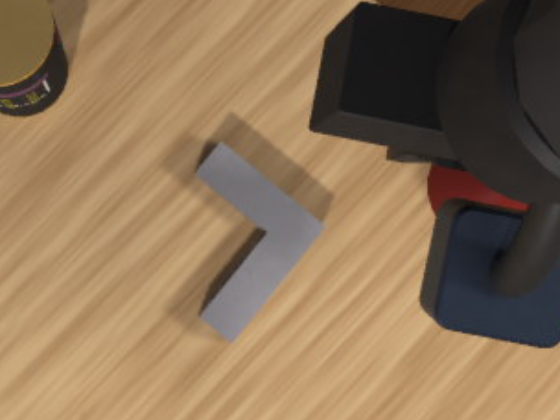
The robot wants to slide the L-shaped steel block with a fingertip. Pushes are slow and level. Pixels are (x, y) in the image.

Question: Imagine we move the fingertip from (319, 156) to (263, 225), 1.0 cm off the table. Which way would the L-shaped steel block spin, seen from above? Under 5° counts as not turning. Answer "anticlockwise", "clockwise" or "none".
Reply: none
